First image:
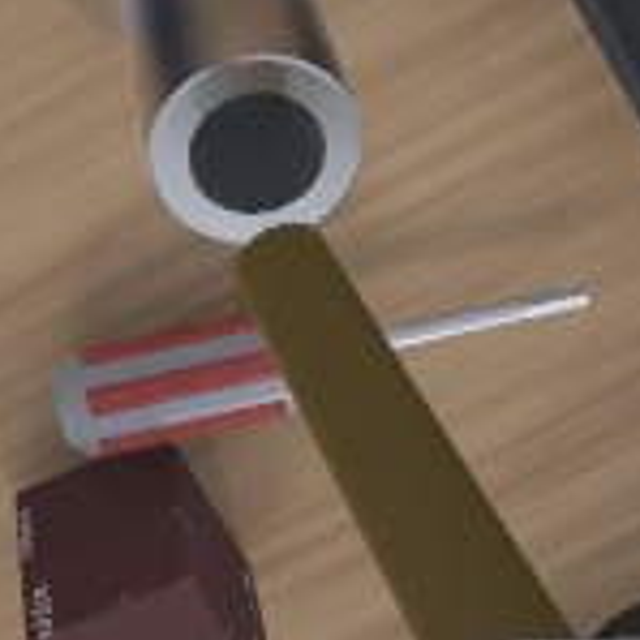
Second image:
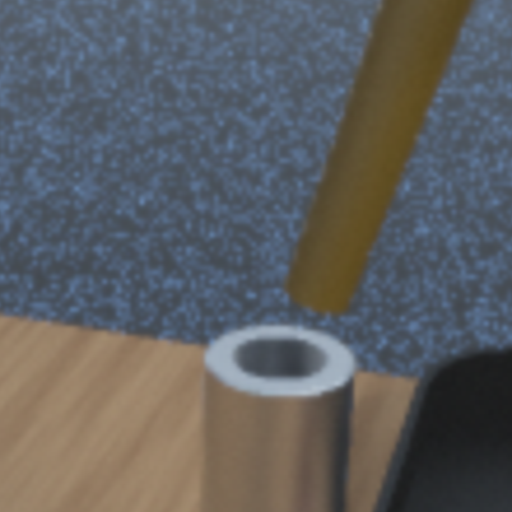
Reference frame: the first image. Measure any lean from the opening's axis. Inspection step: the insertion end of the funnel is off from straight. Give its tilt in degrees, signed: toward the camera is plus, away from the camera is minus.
13°
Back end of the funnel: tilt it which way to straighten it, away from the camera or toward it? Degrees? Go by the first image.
Toward the camera, 13°
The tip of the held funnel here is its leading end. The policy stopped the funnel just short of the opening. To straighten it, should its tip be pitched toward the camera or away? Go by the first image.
Its tip should be pitched away from the camera.
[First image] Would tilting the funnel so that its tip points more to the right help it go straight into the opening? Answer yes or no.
yes
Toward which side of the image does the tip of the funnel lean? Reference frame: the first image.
Left
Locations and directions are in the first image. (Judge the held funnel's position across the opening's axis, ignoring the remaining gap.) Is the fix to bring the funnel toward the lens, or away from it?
Toward the lens, 4.9 mm.
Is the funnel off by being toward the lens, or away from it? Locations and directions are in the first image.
Away from the lens, 4.9 mm.
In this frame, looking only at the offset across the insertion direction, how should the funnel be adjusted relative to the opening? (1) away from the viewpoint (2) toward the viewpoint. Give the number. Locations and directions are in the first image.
2
